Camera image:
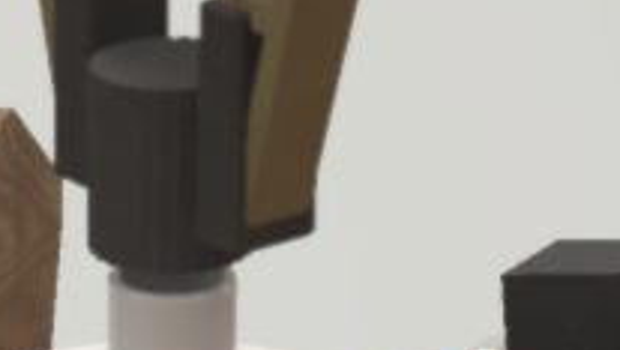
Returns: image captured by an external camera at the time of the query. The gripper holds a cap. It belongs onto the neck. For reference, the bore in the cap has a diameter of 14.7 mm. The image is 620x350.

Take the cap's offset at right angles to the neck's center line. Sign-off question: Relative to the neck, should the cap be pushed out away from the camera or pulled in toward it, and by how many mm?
In toward the camera, 2.5 mm
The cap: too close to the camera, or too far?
Too far
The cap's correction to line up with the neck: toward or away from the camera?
Toward
